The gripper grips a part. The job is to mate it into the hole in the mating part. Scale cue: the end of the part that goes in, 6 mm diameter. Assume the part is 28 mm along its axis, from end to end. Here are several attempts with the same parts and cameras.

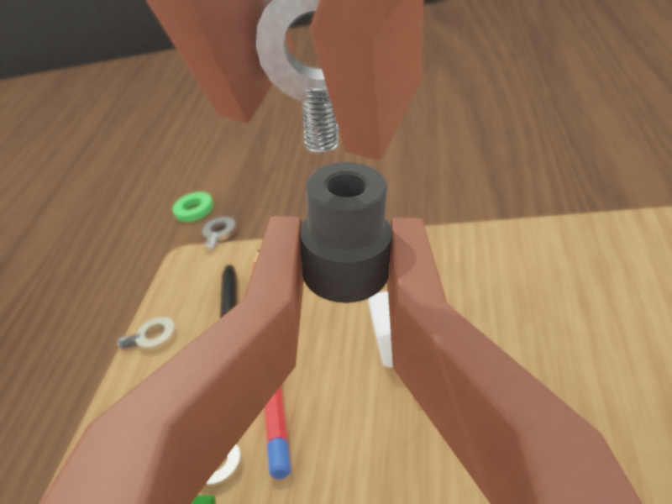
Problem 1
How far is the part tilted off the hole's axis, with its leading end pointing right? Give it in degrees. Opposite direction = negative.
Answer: 0
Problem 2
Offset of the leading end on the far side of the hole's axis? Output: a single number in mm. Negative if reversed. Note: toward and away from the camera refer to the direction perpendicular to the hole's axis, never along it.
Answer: 1.4
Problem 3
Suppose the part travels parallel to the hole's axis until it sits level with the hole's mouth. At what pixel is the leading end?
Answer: (322, 179)
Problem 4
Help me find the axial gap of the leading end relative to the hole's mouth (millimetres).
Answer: 7.4 mm

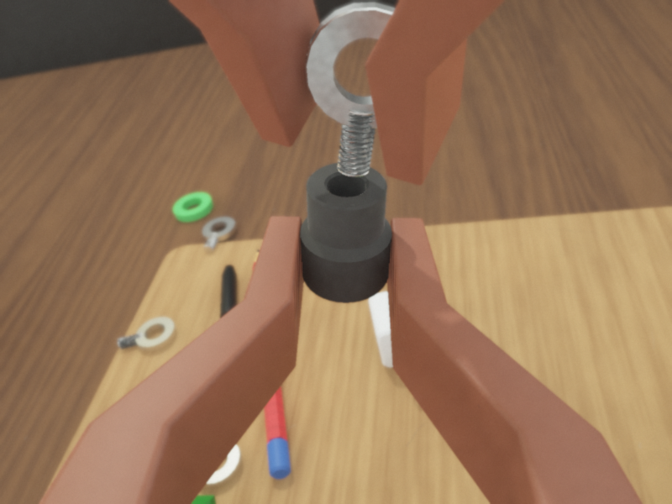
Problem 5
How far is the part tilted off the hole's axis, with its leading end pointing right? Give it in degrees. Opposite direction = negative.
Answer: -6
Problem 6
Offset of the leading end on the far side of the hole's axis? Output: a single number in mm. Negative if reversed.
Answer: 0.9
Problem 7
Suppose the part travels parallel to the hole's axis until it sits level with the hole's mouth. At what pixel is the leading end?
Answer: (352, 180)
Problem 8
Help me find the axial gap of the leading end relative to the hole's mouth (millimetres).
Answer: 2.4 mm

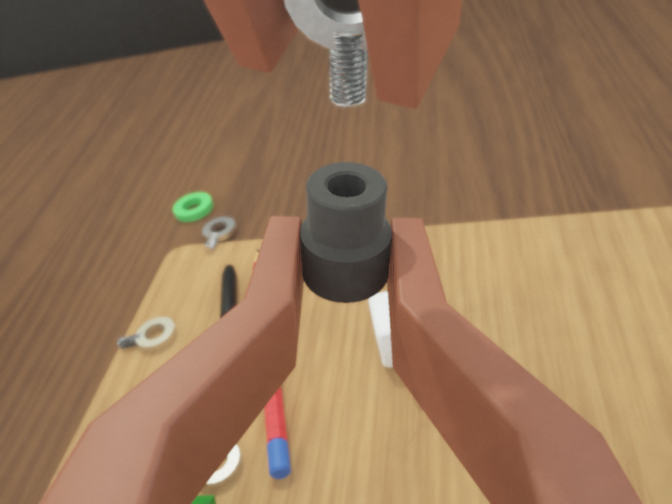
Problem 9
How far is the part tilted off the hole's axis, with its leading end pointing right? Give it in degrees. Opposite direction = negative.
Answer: 0
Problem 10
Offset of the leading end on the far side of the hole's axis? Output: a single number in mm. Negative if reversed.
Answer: 0.0
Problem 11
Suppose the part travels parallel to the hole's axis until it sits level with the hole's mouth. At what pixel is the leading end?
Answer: (346, 183)
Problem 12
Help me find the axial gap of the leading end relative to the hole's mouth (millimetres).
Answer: 16.9 mm

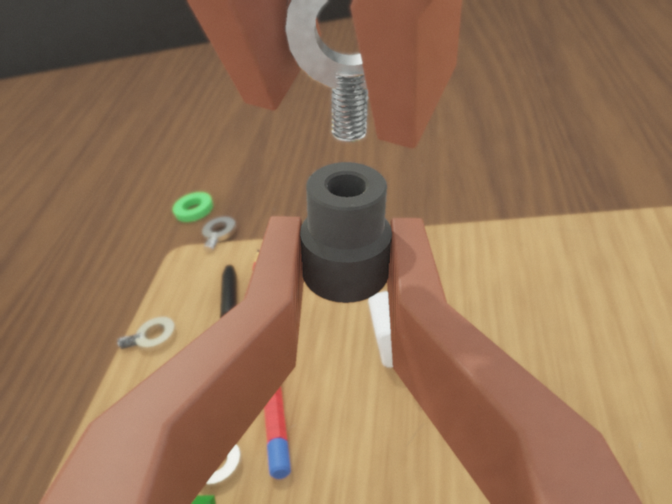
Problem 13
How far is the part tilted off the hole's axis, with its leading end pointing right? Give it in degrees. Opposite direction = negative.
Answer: 0
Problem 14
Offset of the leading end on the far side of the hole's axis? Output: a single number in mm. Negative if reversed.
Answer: -0.2
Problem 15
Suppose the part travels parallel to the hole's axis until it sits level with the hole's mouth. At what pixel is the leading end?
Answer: (348, 184)
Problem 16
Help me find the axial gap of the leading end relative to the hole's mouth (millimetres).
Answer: 10.5 mm

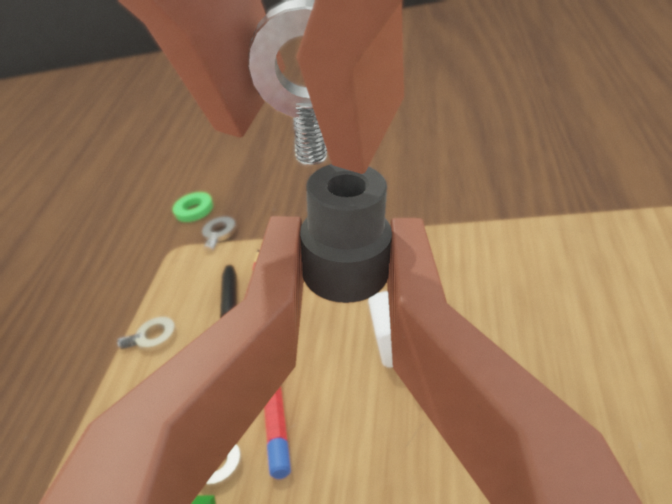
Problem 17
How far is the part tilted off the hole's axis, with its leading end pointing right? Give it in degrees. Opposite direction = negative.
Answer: 0
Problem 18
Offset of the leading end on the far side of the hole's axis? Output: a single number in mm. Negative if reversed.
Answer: 6.3
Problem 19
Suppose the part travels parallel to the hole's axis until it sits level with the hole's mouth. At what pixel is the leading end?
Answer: (311, 164)
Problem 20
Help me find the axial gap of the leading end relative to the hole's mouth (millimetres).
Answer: 1.7 mm

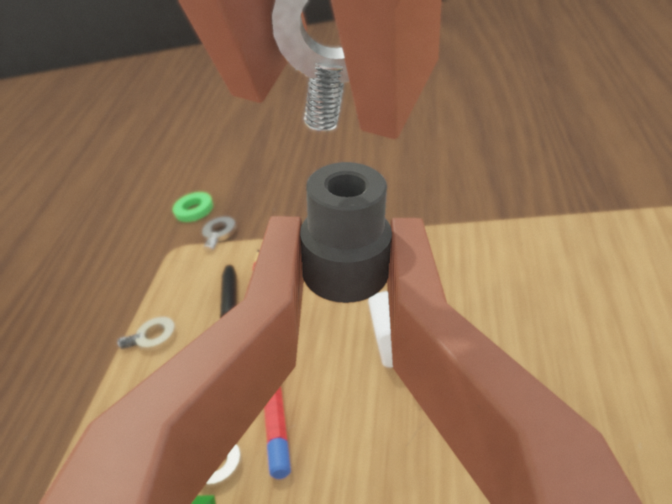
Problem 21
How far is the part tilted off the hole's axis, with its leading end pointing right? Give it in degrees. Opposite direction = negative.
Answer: -8
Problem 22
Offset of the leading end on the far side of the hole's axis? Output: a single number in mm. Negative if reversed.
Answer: 3.7
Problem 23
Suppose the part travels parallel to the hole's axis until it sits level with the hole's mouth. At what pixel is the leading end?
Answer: (321, 172)
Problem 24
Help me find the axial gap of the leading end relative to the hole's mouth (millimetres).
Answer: 10.4 mm
